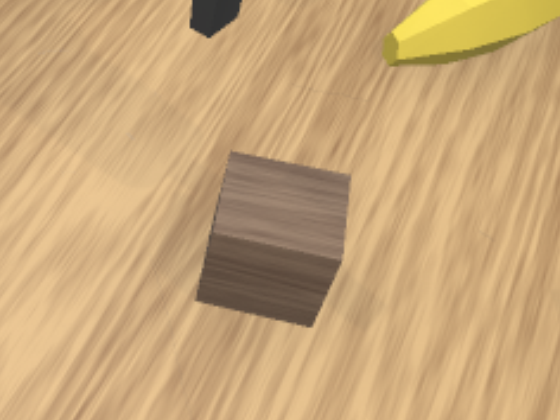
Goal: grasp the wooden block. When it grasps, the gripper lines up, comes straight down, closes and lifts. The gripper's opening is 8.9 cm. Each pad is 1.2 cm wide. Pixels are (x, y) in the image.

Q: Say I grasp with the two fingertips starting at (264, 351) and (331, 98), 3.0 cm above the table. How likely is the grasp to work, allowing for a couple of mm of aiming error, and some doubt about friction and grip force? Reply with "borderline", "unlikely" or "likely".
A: borderline
